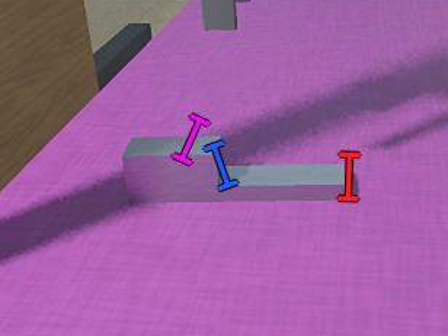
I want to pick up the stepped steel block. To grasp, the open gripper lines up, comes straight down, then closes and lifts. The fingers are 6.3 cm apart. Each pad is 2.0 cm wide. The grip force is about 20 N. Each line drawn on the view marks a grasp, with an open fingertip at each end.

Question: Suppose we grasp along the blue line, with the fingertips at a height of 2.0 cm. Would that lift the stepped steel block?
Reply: Yes.
